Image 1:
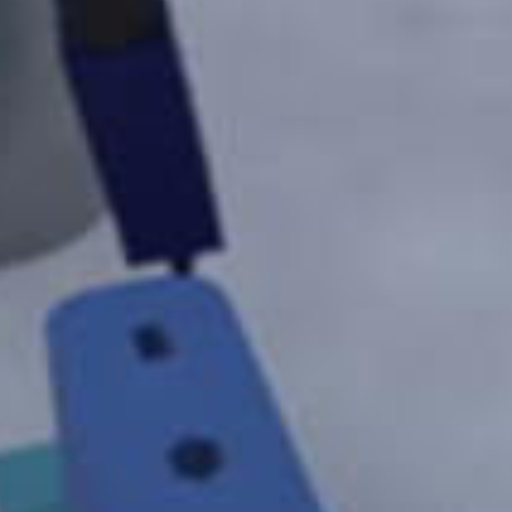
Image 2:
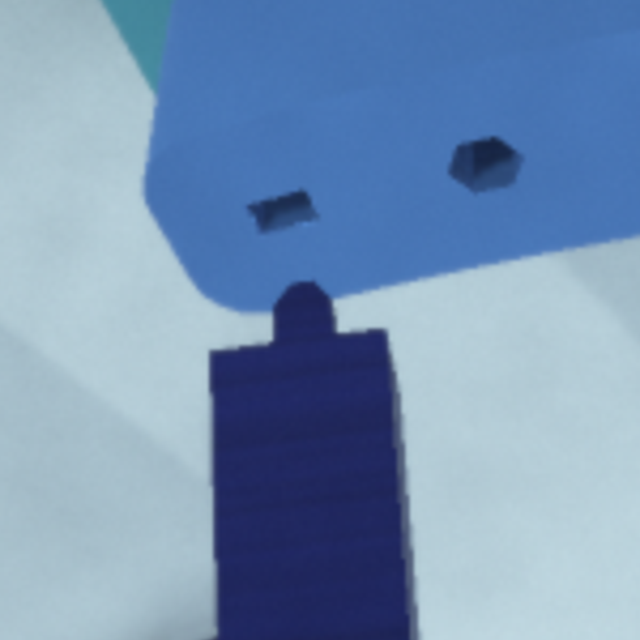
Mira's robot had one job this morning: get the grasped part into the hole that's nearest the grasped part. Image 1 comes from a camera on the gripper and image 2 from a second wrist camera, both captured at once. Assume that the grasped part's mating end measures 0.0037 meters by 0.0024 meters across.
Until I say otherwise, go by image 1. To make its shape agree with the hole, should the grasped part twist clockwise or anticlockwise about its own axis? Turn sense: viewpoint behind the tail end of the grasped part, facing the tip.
anticlockwise
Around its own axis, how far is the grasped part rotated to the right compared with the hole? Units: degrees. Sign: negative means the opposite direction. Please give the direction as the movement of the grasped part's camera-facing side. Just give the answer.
-11
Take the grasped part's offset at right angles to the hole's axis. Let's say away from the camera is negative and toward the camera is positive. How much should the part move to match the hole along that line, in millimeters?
-2.0 mm
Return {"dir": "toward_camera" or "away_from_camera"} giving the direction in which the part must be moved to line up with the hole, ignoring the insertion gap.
{"dir": "away_from_camera"}
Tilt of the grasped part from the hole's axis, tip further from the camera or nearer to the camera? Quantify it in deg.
3 deg further
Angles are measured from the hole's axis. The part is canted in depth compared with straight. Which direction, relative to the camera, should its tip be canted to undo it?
Toward the camera
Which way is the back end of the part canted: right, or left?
It's canted left.
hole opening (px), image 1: [151, 342]
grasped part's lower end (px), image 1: [185, 270]
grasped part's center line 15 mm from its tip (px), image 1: [149, 141]
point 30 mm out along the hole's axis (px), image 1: [140, 76]
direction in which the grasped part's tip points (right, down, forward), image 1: [0.30, 0.57, 0.77]
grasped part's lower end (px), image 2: [303, 286]
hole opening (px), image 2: [283, 213]
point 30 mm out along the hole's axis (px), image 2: [266, 553]
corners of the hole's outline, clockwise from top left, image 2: [246, 206], [304, 191], [318, 220], [261, 234]
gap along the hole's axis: 11.0 mm
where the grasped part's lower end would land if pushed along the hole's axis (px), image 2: [308, 177]
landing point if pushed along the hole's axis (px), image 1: [186, 357]
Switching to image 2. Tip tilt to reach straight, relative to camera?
10° away from the camera.
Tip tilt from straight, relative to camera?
10° toward the camera.
